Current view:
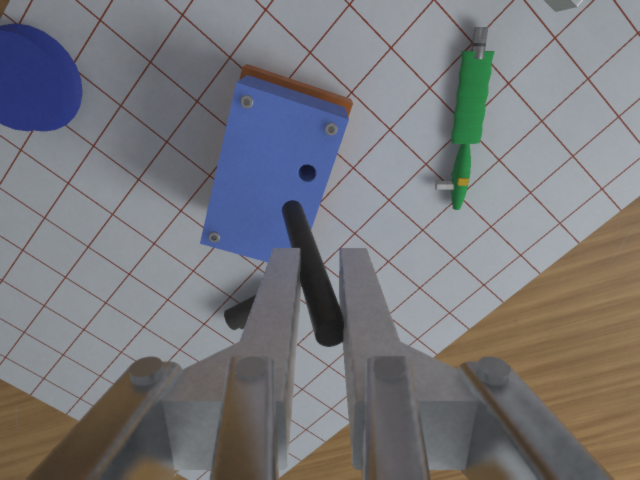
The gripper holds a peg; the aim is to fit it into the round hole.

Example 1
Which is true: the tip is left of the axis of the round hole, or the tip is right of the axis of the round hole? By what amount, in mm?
left, 4 mm

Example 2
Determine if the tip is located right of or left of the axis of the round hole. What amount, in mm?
left, 4 mm

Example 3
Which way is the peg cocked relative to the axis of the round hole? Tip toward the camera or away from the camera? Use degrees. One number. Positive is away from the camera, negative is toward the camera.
-1

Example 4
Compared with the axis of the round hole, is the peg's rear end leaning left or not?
no
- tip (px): (292, 210)
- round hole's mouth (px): (306, 173)
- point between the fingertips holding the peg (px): (319, 272)
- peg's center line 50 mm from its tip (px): (320, 298)
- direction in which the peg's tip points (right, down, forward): [-0.18, -0.46, 0.87]
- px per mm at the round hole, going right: 2.4
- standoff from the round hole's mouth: 40 mm
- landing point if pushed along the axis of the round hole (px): (297, 173)
